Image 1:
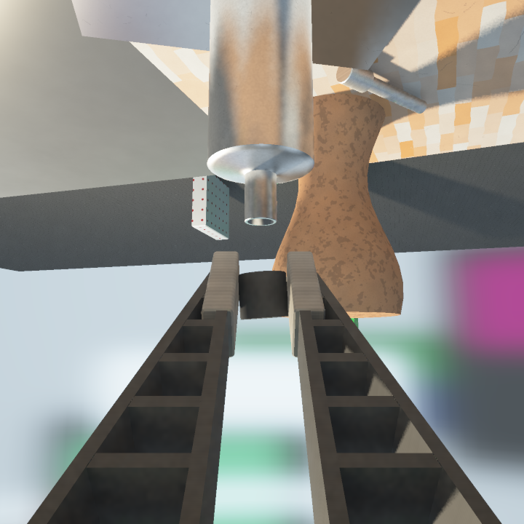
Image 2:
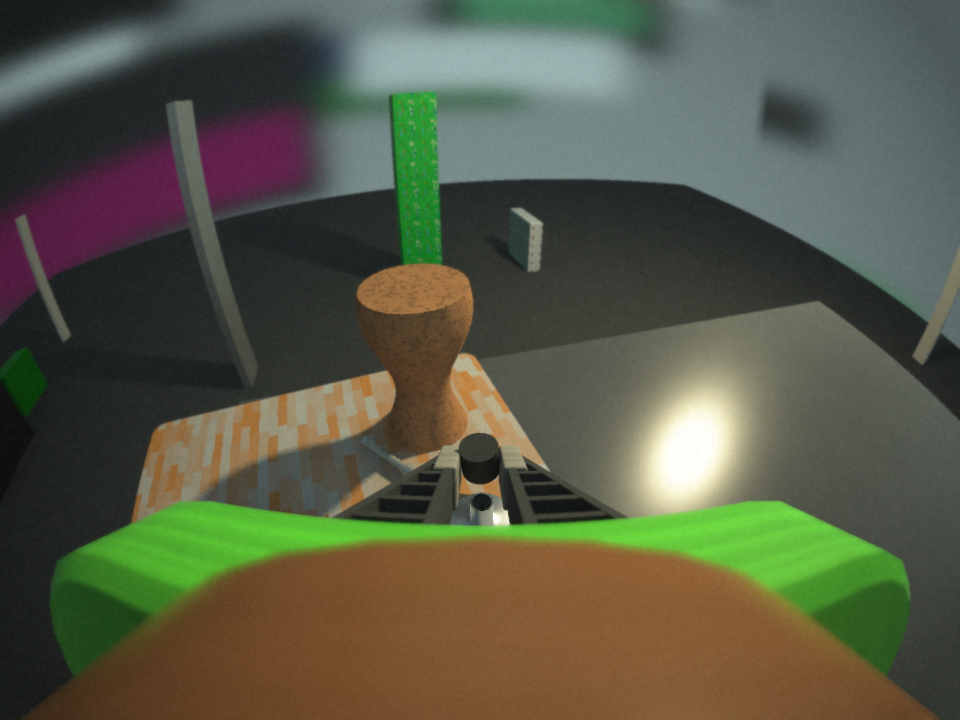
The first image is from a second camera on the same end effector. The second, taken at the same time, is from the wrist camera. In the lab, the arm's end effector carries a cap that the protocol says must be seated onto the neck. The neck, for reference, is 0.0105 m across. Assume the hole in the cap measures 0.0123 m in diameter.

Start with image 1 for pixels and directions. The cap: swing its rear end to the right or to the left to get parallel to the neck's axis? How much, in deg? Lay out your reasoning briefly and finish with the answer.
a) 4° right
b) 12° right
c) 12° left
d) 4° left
Leading end at [261, 273]
10 mm back along its center line: [263, 304]
If it were straight, that would be at [261, 304]
The difference has a component of 2.2 px to the right
At about 3.07 px/mm, that's 2.2 / 3.07 = 0.7 mm
Its rear end leans asin(0.7 / 10) = 4° that way, so its leading end points to the left
Answer: d
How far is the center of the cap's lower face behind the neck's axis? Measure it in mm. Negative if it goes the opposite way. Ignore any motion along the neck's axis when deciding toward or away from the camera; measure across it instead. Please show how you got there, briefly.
Image 1: leading end at [261, 273], neck at [260, 221]
Image 2: leading end at [481, 470], neck at [481, 501]
Let g be the gap along the axis, d the offset away from image 1's camera, and s the offset to the right in image 1
s ≈ 0.4 mm
In image 1 it looks 17.0 mm out along the axis: 0.97 g + 0.25 d = 17.0
In image 2 it looks 13.3 mm out along the axis: 0.55 g + 0.84 d - 0.01 s = 13.3
Solving: g = 16.2 mm, d = 5.2 mm
Answer: 5.2
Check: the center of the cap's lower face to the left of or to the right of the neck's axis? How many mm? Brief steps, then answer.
Leading end at [261, 273], neck at [260, 221]
Gap along the axis ≈ 16.1 mm
Pushed straight on, it lands at [261, 225]
Its miss has a component of 1.1 px to the right
Scale that way ≈ 3.04 px/mm
Offset = 1.1 / 3.04 = 0.4 mm
Answer: 0.4 mm right
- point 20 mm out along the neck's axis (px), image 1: [260, 283]
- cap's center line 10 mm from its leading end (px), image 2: [479, 454]
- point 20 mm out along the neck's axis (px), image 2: [481, 474]
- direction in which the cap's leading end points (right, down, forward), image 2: [0.07, 0.82, 0.57]
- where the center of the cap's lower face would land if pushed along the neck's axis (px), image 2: [480, 491]
